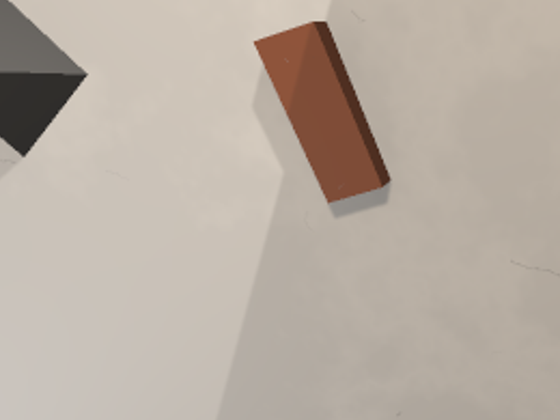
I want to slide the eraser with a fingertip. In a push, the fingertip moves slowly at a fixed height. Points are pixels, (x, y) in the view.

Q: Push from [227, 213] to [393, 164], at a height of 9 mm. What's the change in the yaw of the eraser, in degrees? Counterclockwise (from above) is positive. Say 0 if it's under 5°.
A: 55
